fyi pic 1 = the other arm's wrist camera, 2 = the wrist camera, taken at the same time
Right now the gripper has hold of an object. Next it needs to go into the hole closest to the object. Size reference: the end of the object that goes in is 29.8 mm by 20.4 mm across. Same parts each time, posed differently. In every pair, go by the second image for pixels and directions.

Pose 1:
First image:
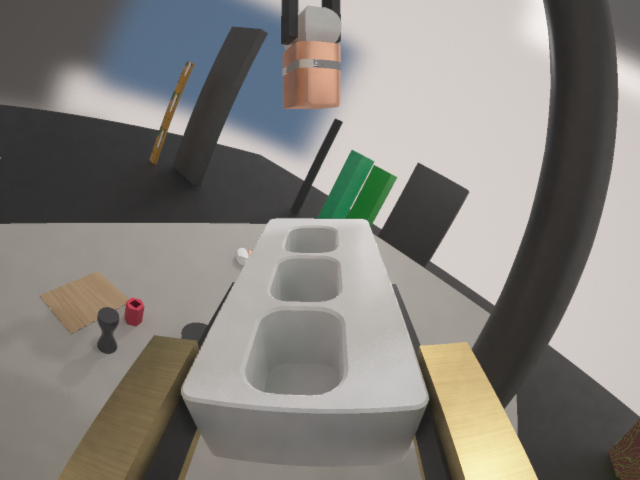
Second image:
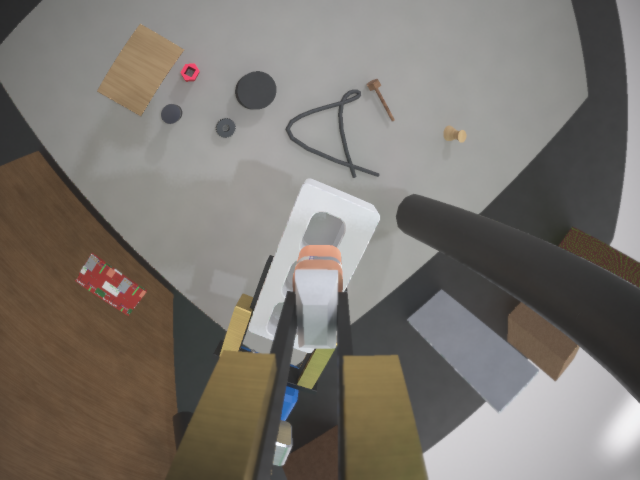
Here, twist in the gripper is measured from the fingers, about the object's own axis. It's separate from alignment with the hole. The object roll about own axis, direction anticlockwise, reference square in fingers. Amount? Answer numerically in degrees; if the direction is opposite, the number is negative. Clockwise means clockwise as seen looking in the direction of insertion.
0
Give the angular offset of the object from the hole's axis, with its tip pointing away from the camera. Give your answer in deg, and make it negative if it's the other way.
0
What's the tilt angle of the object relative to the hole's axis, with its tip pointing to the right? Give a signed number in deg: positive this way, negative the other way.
0
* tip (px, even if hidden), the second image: (320, 272)

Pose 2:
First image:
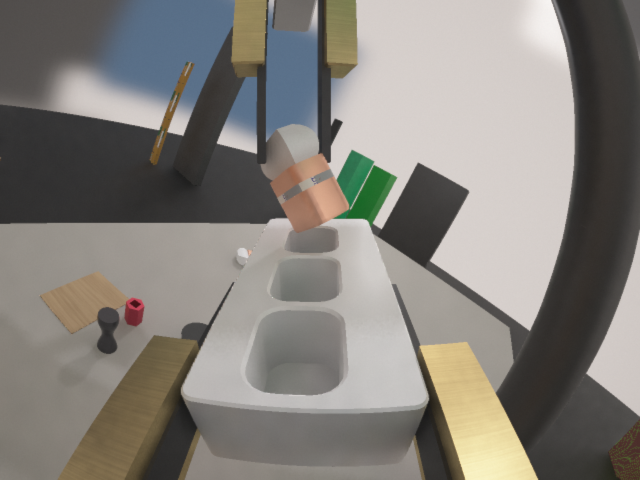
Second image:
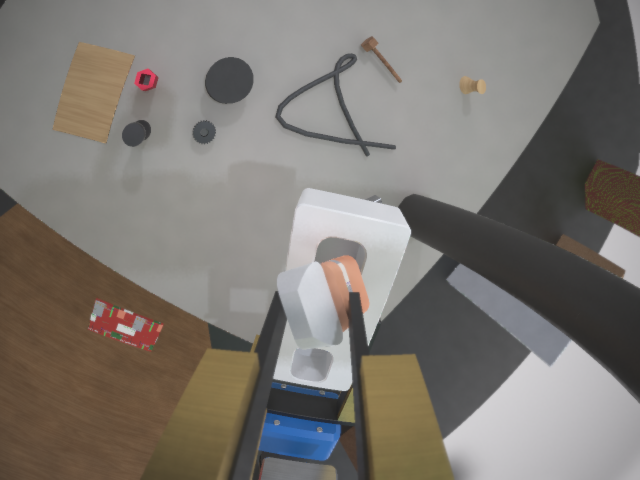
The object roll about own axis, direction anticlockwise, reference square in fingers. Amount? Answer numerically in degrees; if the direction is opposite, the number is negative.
20
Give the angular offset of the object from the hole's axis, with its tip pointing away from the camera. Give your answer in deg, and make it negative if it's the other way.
19
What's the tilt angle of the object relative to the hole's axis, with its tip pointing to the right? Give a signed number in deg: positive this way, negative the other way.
24
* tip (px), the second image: (345, 286)

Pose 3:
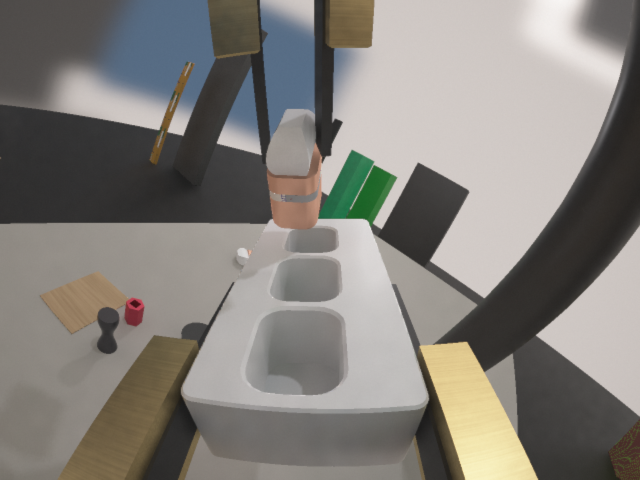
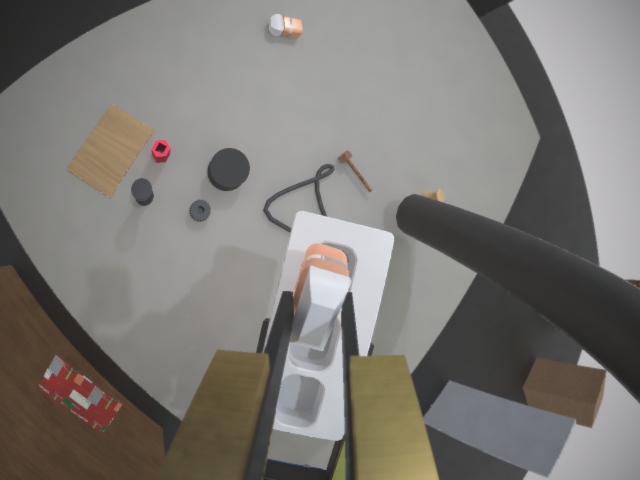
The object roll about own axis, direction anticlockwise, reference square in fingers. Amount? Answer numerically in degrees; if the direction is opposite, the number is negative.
-18
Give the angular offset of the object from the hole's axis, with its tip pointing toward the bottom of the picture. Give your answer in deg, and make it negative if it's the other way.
-24
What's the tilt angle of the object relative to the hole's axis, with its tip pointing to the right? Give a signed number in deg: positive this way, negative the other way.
5
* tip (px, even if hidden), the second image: (320, 272)
